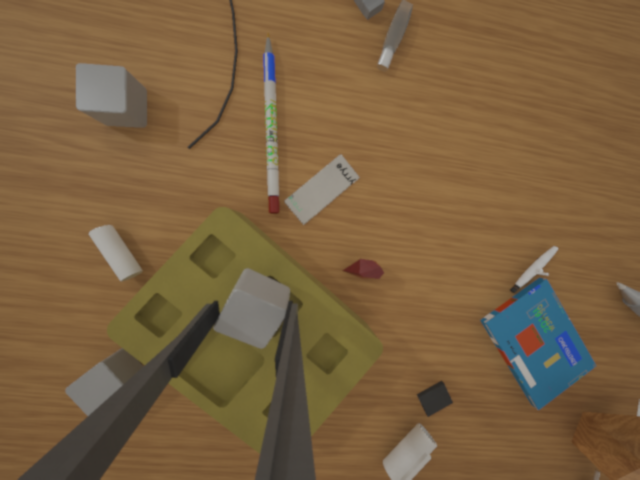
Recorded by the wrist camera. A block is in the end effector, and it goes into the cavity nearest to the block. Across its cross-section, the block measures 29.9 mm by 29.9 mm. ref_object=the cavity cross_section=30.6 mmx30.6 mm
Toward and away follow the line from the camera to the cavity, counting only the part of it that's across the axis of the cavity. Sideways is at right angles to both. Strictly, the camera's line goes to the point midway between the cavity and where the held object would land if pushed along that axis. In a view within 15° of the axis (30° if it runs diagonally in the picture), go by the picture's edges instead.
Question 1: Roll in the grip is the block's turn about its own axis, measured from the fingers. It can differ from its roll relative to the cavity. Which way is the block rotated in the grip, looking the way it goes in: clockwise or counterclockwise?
clockwise
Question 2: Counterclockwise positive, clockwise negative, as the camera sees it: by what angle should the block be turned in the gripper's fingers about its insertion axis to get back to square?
31°
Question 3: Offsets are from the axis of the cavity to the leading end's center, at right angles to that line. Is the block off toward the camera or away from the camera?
toward the camera
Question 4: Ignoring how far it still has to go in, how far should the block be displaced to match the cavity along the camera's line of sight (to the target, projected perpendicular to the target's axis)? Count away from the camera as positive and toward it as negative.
+5.7 mm
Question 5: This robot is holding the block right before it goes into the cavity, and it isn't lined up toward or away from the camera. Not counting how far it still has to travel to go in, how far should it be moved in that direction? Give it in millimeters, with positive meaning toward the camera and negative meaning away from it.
-5.7 mm
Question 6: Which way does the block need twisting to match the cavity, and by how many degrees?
Clockwise, 12°
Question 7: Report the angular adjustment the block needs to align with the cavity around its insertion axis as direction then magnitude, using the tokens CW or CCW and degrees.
CW 12
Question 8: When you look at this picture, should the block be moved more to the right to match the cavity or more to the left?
right
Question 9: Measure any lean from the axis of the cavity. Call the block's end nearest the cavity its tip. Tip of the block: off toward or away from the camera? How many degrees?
Toward, 20°
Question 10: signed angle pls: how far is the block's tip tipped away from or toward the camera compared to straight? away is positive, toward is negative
-20°
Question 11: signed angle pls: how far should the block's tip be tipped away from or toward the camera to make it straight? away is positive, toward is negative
+20°
